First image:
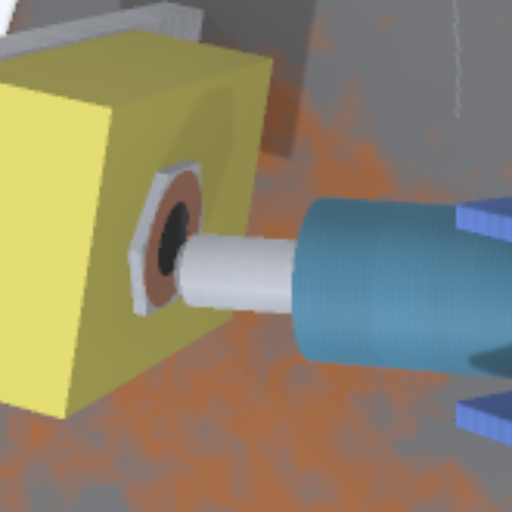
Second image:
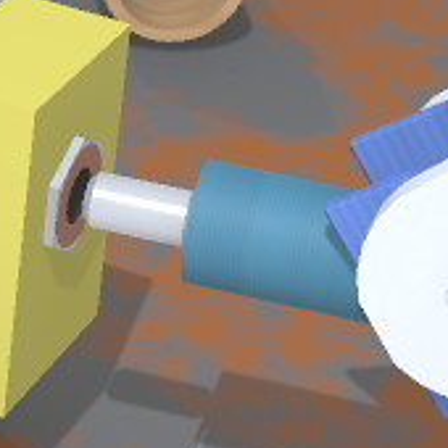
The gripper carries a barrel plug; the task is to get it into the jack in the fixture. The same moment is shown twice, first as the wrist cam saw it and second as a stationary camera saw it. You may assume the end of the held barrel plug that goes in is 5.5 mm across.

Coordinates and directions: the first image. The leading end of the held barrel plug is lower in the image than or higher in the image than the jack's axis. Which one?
Lower
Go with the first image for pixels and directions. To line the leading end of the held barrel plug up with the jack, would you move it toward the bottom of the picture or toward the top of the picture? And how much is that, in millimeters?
2.1 mm up
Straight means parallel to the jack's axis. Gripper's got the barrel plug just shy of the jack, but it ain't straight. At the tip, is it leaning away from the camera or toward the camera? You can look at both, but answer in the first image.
Away
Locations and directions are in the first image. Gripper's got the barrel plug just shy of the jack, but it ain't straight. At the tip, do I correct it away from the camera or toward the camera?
Toward
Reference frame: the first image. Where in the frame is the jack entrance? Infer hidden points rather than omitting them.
(173, 238)
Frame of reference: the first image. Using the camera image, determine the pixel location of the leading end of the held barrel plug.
(184, 269)
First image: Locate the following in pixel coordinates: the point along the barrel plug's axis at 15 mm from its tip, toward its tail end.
(368, 282)
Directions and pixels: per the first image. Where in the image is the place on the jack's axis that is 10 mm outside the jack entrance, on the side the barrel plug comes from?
(292, 267)
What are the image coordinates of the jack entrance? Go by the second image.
(78, 195)
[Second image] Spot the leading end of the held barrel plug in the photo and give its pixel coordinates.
(87, 197)
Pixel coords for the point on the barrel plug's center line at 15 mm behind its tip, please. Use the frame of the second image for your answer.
(236, 229)
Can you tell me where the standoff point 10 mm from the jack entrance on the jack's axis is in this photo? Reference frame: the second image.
(171, 224)
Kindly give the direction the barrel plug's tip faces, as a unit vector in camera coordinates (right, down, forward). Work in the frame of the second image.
[-0.95, -0.18, 0.24]
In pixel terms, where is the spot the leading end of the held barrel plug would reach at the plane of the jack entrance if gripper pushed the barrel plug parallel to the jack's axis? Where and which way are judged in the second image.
(72, 192)
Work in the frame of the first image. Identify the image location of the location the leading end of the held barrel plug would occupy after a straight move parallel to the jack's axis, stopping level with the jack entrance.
(164, 264)
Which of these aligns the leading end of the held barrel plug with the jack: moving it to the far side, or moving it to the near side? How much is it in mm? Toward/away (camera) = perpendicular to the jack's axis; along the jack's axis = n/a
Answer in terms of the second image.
2.2 mm to the far side
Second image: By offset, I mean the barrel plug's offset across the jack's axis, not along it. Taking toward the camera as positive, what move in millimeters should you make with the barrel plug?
-2.2 mm
